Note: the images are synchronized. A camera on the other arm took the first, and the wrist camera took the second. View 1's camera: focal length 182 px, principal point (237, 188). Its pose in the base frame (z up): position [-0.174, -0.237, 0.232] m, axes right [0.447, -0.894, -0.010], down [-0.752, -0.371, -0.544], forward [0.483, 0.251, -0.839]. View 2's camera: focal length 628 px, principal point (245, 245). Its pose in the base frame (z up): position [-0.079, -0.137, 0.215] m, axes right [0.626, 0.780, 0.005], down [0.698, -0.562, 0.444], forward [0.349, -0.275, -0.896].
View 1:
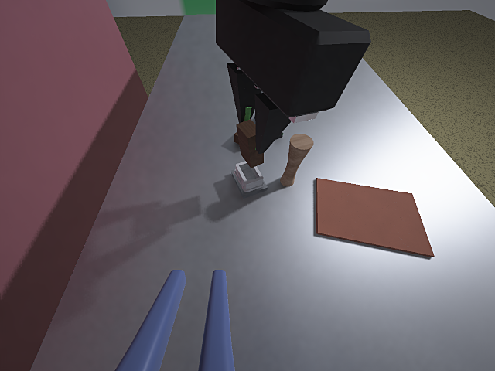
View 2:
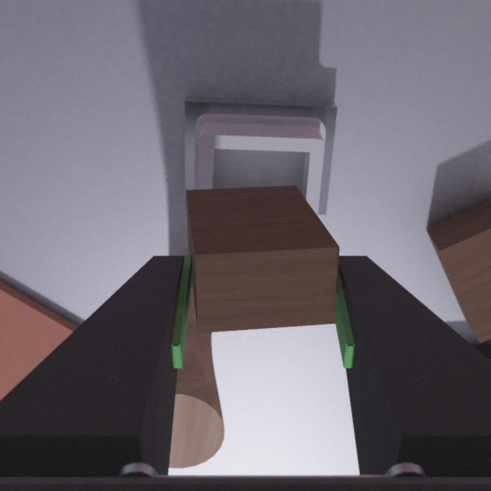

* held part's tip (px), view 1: (251, 158)
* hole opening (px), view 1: (249, 171)
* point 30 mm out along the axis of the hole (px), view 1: (250, 156)
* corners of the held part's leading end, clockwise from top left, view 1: (240, 154), (252, 149), (263, 162), (250, 168)
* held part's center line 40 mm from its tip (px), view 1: (249, 131)
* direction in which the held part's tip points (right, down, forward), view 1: [0.13, 0.60, 0.79]
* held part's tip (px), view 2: (241, 219)
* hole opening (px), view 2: (259, 178)
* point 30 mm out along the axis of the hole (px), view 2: (262, 216)
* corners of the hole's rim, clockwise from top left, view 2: (212, 148), (310, 152), (305, 208), (211, 204)
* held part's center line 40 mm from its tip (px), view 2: (264, 281)
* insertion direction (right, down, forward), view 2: [0.00, -0.44, 0.90]
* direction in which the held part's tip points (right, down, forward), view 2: [-0.13, -0.37, 0.92]
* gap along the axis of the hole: 33 mm
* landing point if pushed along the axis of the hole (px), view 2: (241, 177)
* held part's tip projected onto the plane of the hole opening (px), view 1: (250, 174)
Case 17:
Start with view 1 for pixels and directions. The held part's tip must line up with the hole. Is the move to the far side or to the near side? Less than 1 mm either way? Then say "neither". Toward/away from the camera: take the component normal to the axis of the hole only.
far side
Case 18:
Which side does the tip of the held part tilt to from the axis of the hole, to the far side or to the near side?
near side
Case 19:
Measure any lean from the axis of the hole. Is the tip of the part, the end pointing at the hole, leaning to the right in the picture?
Yes
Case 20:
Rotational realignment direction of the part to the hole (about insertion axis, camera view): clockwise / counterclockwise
clockwise
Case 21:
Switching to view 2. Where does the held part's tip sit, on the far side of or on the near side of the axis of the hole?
near side
